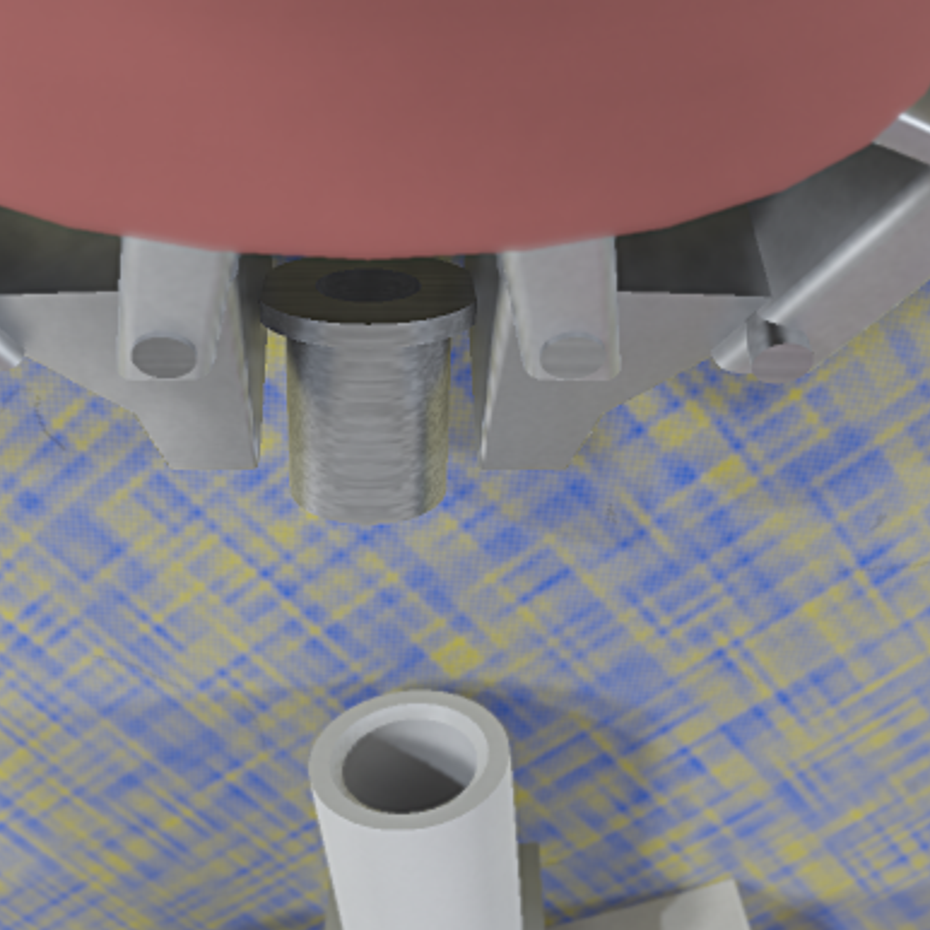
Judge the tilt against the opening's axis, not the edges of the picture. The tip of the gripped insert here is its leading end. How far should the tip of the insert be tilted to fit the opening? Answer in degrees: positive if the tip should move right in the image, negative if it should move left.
+8°
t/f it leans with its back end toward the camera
false
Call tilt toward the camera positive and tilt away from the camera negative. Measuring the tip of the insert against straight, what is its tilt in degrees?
+3°
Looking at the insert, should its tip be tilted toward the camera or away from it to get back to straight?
away
